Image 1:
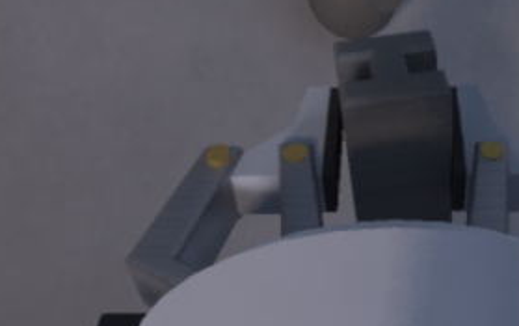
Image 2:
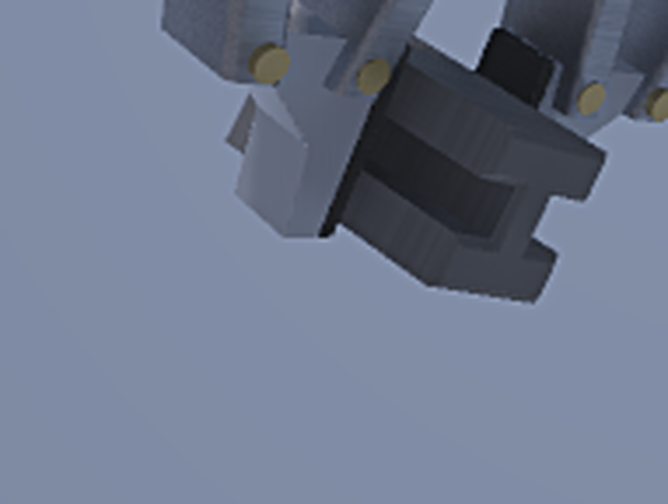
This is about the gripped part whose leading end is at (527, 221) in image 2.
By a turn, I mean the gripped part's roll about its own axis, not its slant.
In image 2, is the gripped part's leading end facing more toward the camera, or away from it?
toward

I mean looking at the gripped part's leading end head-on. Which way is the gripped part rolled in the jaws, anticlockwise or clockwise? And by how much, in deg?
clockwise, 8°
